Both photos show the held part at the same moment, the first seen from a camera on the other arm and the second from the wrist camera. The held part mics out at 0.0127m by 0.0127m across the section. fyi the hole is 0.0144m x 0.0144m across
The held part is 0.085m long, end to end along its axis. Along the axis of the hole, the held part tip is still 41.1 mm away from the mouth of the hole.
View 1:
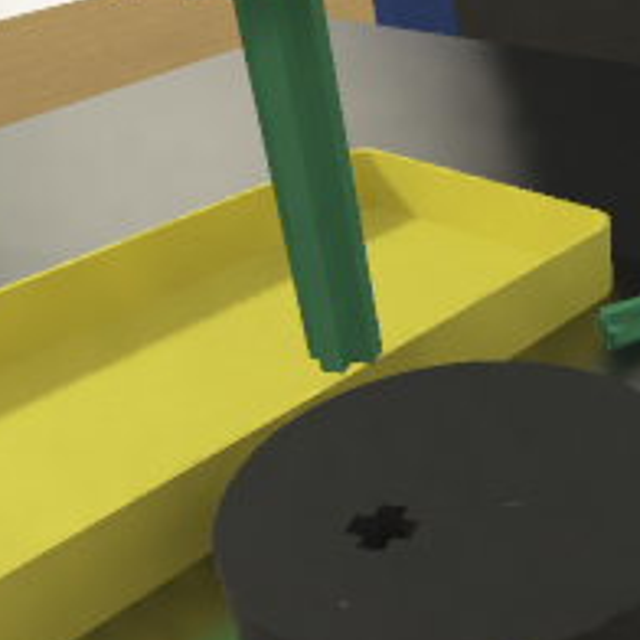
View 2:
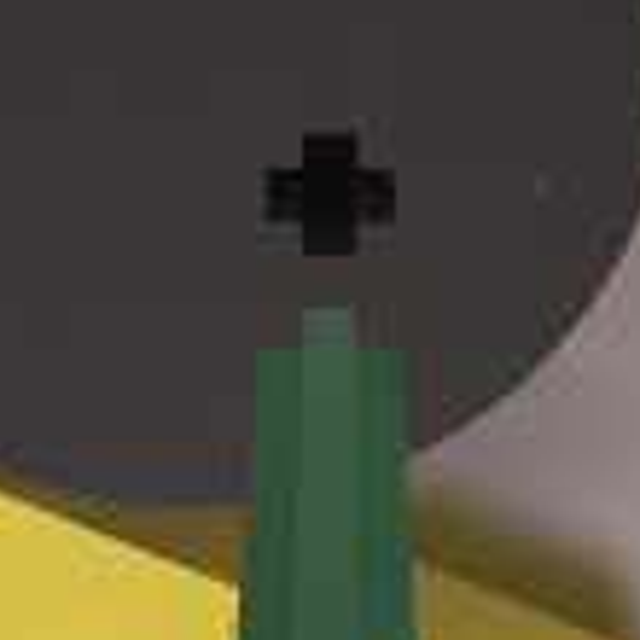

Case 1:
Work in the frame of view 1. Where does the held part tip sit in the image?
x=347, y=357
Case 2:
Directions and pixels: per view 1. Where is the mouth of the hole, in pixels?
x=382, y=527
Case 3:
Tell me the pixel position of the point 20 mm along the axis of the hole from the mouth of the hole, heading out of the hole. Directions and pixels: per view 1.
x=366, y=449
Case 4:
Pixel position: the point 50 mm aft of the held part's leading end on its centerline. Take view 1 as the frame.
x=295, y=90
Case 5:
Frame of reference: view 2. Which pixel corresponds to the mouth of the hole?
x=330, y=196
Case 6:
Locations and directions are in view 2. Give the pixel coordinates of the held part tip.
x=330, y=367
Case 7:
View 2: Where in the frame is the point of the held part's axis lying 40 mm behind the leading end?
x=326, y=610
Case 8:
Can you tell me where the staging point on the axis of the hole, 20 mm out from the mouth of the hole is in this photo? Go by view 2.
x=329, y=270
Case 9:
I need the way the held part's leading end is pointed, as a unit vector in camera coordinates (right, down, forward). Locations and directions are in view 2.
[-0.01, -0.44, 0.90]
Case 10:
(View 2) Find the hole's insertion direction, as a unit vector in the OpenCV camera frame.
[-0.01, -0.44, 0.90]
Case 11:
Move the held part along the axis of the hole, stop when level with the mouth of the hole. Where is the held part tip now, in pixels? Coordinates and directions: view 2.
x=330, y=198
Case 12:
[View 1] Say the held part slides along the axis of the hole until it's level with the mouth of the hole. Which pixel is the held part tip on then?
x=380, y=527
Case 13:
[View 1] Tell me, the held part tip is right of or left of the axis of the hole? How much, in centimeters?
0.0 cm
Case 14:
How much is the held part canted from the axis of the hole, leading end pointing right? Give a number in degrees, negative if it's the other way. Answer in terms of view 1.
0
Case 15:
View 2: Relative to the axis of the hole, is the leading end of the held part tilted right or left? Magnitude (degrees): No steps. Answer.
0 deg
